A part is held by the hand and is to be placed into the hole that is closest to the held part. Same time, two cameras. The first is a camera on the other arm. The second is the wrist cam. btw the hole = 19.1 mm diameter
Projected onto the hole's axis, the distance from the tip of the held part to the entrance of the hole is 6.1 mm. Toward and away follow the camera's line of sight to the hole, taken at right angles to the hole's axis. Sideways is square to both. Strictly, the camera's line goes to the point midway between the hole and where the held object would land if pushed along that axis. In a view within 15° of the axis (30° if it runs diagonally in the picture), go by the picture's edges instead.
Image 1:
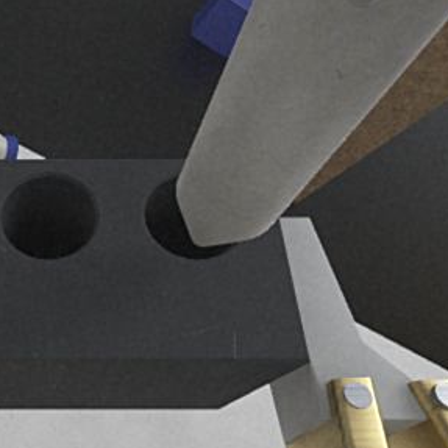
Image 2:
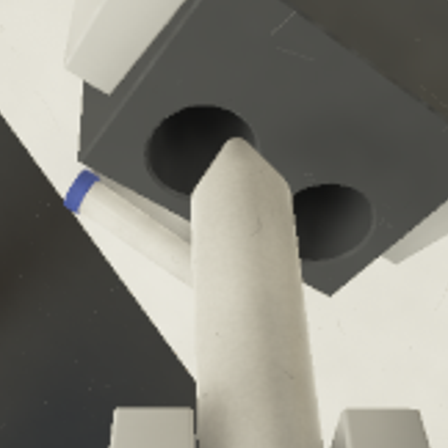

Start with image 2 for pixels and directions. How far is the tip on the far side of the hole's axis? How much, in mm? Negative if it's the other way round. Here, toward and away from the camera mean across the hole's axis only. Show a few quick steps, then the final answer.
Image 2: tip at x=236, y=147, hole at x=202, y=155
Image 1: tip at x=201, y=236, hole at x=192, y=214
Let g be the gap along the axis, d the offset away from image 2's camera, and s the offset to the right in image 2
s ≈ 5.9 mm
In image 2 it looks -0.9 mm out along the axis: 0.61 g + 0.79 d - 0.02 s = -0.9
In image 1 it looks 3.2 mm across the axis (right is positive): -0.93 d - 0.36 s = 3.2
Solving: g = 6.1 mm, d = -5.7 mm
Answer: -5.7

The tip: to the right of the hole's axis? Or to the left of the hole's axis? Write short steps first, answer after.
Tip at x=236, y=147, hole at x=202, y=155
Gap along the axis ≈ 6.1 mm
Pushed straight in, it lands at x=234, y=124
Its miss has a component of 34.1 px right
Scale that way ≈ 5.81 px/mm
Offset = 34.1 / 5.81 = 5.9 mm
Answer: Right

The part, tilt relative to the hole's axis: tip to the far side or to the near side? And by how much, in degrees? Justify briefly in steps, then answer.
If it were straight, the part would be seen about 38° from end-on
It's seen about 36° from end-on
Its tail end leans 38 - 36 = 2° to the near side, so its tip points to the far side
Answer: 2 deg to the far side
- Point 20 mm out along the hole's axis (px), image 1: x=223, y=152
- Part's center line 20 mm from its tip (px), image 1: x=240, y=174
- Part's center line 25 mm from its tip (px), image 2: x=244, y=251
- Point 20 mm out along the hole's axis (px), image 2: x=205, y=234
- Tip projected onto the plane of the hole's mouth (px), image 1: x=193, y=251
